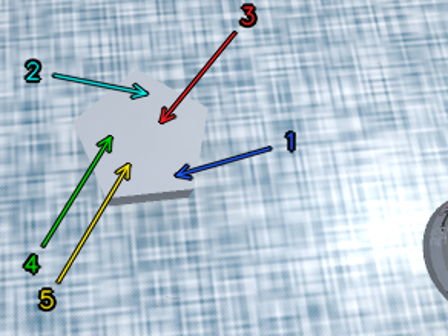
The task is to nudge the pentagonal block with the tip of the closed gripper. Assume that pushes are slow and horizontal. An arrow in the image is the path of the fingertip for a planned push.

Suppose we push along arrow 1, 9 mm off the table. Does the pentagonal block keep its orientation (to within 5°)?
No.
